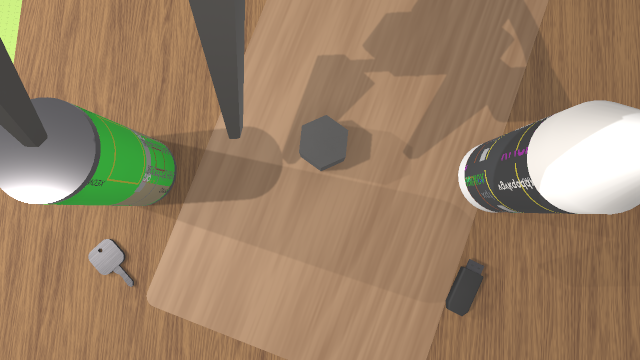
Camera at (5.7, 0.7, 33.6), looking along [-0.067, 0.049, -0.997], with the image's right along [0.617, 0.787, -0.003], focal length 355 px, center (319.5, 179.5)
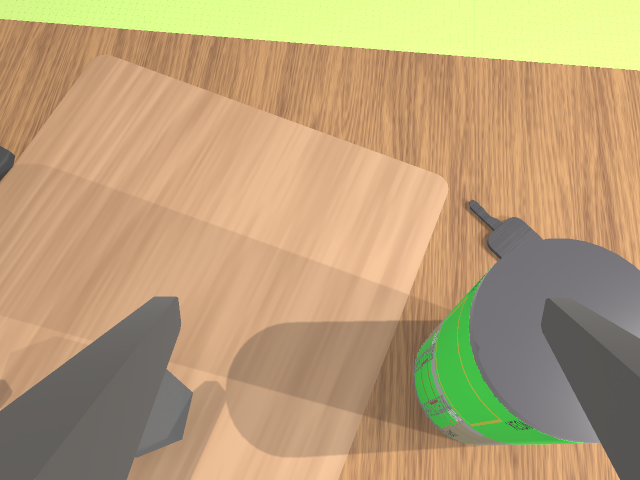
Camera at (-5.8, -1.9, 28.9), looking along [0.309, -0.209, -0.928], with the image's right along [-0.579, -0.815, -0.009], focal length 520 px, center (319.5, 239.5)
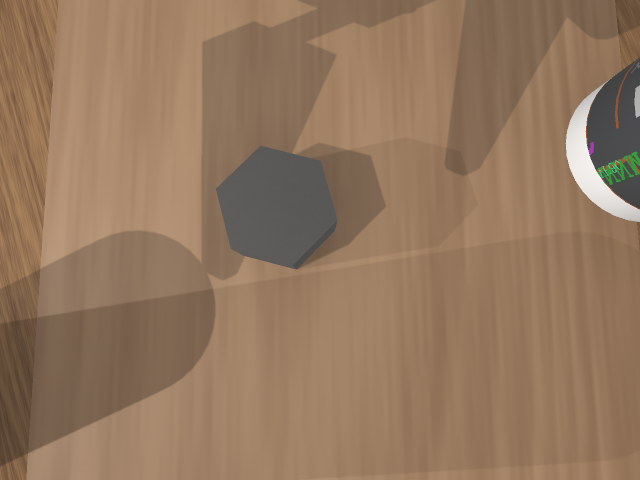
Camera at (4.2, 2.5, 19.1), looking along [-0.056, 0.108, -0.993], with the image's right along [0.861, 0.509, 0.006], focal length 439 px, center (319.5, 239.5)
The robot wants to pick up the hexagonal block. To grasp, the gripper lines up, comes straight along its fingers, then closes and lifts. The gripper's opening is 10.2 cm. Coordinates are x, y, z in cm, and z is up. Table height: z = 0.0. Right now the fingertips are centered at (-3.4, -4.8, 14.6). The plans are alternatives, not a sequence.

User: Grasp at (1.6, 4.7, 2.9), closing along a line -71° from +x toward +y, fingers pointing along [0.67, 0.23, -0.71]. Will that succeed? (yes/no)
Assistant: yes

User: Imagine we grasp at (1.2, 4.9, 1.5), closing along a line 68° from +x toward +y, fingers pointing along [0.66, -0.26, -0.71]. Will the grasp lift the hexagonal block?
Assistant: Yes

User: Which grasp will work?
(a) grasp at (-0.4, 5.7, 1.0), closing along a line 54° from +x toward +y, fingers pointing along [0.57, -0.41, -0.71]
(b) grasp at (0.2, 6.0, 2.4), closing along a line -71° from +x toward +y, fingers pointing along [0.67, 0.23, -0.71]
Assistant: (b)

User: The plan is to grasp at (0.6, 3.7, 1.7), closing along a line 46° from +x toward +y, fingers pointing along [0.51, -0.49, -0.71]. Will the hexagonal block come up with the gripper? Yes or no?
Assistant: Yes

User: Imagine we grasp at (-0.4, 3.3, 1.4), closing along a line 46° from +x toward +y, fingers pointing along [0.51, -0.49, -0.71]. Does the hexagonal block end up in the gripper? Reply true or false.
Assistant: true

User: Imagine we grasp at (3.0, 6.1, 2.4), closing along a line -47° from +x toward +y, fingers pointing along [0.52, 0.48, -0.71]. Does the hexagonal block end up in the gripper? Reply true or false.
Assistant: false

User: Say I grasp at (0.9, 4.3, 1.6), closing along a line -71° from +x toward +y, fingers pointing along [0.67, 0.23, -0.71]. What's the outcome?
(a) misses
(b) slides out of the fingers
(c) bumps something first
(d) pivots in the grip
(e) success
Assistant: e

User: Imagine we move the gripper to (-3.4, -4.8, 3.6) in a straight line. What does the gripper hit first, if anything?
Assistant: The can
